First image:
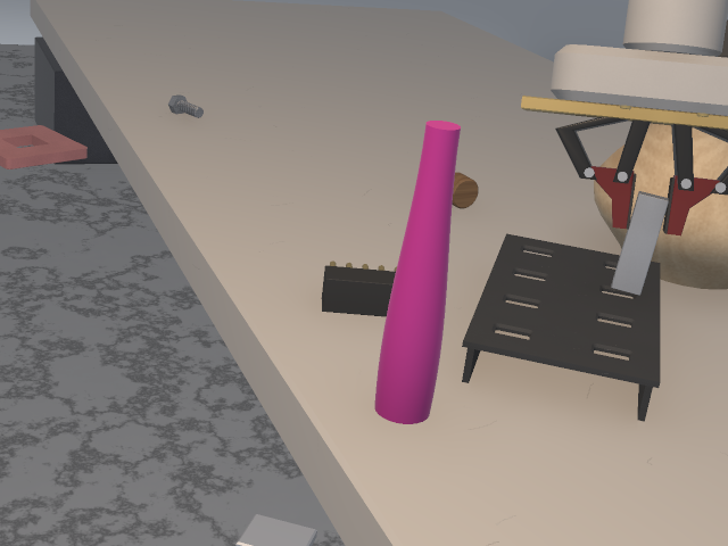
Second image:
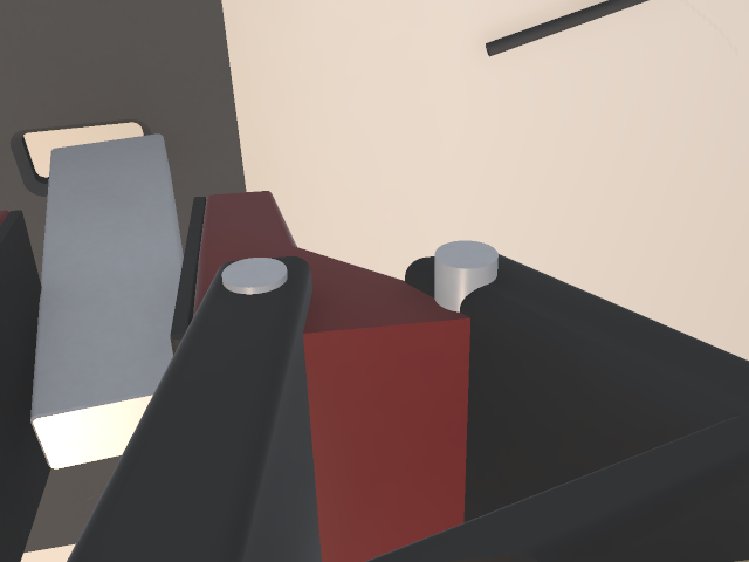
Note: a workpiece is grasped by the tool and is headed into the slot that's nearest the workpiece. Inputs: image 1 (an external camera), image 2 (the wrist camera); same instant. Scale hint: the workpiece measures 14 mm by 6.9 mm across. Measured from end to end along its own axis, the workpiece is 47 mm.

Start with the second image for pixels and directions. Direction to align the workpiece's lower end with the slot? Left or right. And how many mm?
Left, 3 mm
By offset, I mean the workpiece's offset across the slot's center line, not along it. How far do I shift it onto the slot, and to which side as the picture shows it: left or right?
3 mm to the left
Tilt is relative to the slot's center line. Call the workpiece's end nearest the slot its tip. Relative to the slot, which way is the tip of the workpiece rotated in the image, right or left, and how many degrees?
Left, 2.6 degrees
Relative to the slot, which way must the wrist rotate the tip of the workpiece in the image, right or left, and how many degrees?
Right, 2.6 degrees
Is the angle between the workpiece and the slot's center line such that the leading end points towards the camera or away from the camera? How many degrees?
Away, 5.7 deg
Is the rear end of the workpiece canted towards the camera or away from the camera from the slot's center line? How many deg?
Towards, 5.7 deg
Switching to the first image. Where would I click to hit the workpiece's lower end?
(625, 289)
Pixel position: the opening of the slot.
(618, 291)
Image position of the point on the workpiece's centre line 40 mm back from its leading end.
(649, 210)
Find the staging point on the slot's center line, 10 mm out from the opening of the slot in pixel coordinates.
(622, 272)
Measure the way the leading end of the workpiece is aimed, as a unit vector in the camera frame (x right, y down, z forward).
[-0.20, 0.93, 0.31]
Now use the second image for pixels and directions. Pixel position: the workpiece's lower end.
(112, 163)
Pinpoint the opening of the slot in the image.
(87, 158)
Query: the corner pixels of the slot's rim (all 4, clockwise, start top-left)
(18, 139), (140, 126), (151, 177), (35, 190)
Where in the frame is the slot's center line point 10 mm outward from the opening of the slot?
(82, 204)
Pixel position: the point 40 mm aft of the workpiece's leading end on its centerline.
(122, 371)
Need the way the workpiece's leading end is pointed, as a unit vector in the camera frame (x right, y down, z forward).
[-0.27, -0.59, 0.76]
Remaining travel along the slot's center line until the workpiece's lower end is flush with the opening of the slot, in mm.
2 mm
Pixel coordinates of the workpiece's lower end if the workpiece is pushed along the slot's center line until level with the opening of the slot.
(113, 156)
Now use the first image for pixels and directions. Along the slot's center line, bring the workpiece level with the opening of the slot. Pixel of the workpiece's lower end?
(625, 293)
